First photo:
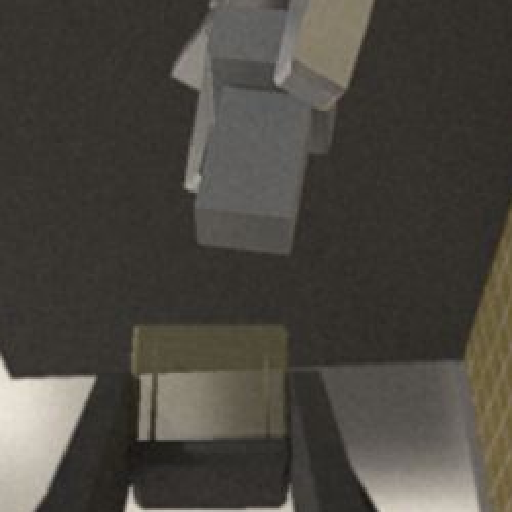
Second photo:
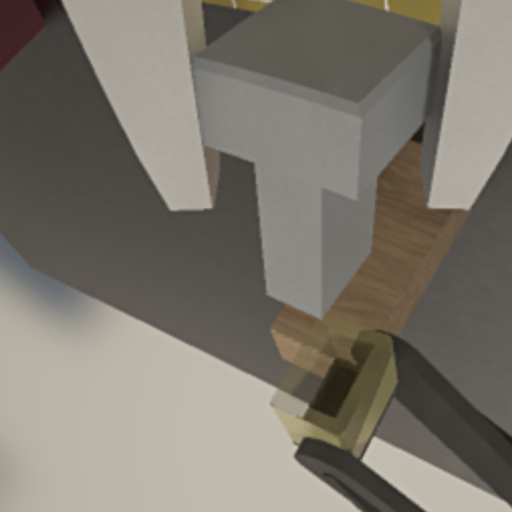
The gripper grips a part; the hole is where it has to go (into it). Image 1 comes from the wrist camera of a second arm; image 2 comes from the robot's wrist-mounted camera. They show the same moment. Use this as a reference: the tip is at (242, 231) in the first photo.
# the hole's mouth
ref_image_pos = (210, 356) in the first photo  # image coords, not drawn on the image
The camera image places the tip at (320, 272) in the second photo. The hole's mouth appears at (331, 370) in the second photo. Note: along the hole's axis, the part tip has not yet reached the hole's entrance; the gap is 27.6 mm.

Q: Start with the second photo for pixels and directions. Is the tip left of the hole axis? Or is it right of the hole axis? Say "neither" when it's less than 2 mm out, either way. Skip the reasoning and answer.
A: right

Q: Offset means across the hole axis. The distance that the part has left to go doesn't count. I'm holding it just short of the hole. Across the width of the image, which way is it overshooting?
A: To the right.

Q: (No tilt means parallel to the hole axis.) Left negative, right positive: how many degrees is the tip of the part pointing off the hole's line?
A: -11°

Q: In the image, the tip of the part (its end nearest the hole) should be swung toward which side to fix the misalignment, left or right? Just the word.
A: right

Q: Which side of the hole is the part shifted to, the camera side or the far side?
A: The far side, 4 mm.

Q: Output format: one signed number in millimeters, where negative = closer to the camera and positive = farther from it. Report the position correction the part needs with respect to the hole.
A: -4

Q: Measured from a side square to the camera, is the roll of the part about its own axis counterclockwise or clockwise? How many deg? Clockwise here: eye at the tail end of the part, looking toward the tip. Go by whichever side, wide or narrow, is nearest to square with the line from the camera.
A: clockwise, 30 degrees

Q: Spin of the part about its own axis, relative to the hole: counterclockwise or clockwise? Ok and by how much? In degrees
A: clockwise, 2 degrees

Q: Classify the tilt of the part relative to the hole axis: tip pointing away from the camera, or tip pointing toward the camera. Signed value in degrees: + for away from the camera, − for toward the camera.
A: -4

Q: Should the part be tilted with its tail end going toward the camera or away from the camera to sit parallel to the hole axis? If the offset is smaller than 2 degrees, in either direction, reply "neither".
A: toward

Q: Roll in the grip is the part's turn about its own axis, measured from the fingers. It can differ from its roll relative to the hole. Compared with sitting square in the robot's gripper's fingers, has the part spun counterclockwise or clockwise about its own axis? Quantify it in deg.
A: clockwise, 30 degrees
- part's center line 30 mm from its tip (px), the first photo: (268, 110)
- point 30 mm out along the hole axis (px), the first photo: (211, 220)
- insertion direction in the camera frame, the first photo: [0.02, 0.83, -0.55]
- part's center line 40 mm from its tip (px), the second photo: (321, 68)
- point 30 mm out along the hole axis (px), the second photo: (303, 290)
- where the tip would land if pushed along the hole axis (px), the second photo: (342, 348)
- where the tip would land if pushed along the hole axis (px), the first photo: (244, 357)

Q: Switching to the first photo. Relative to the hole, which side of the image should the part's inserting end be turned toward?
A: Right

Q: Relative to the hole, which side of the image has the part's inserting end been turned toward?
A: Left
